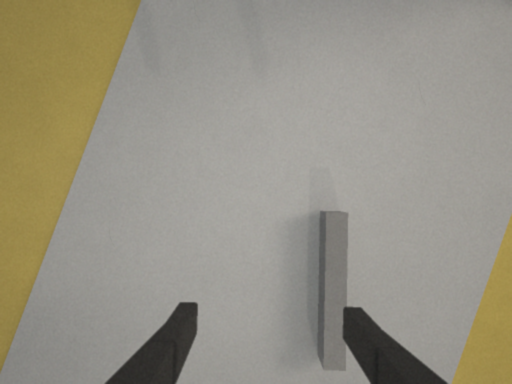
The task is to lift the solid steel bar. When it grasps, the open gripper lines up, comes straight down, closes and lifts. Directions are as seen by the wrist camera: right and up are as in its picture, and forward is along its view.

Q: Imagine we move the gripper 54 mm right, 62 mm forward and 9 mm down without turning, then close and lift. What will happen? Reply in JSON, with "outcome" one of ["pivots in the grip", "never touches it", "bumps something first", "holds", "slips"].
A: {"outcome": "never touches it"}

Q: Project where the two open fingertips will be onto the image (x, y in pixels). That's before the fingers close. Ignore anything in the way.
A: (286, 288) and (384, 291)

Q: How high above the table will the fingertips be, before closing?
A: 25 mm
